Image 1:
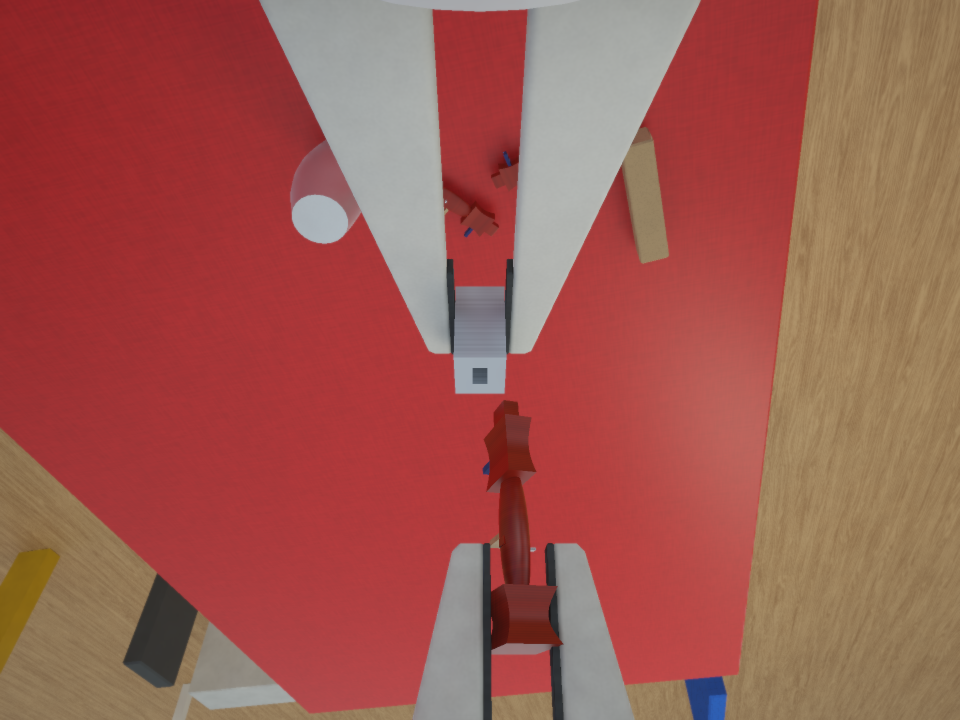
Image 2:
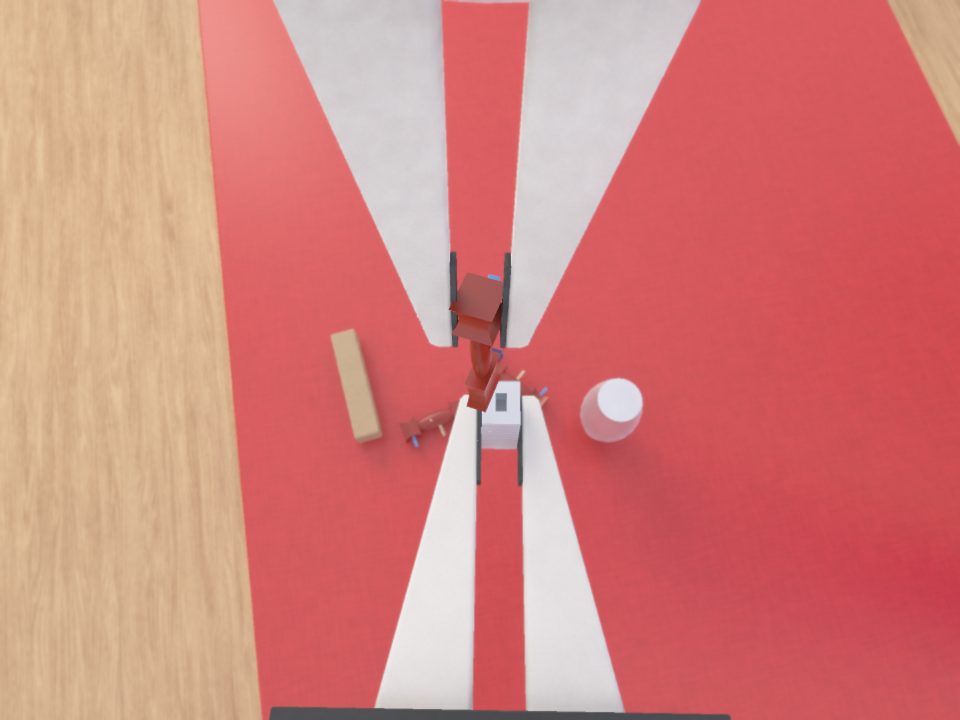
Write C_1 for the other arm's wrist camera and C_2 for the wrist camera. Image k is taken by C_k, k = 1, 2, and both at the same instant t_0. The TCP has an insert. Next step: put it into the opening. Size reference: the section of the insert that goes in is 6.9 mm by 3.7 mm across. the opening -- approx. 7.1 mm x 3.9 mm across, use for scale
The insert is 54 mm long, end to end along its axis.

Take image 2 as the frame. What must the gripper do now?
Tilt the insert's rear end 3 degrees right and 5 degrees to the near side, pivoting on its leading end. Turn it 20 degrees counterclockwise, as seen from its rear end. Move the insert 5.8 mm right and 5.6 mm to the far side. Then push it straight in.
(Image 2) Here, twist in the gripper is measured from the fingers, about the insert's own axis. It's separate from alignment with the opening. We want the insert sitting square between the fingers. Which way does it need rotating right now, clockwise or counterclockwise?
It needs rotating counterclockwise, by 20°.
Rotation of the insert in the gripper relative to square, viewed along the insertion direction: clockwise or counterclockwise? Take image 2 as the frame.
Clockwise
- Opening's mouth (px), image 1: x=479, y=376
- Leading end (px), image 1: x=505, y=406
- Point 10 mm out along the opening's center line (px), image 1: x=479, y=408
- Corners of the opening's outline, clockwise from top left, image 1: x=472, y=368, x=487, y=368, x=487, y=383, x=472, y=383
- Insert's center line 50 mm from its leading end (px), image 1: x=520, y=627
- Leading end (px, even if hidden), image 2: x=484, y=400
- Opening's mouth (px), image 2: x=501, y=402
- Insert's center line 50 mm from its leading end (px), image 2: x=479, y=306
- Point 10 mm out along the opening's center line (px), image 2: x=502, y=389
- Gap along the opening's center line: 12.8 mm
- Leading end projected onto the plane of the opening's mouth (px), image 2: x=483, y=415
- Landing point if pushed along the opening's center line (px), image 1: x=504, y=364
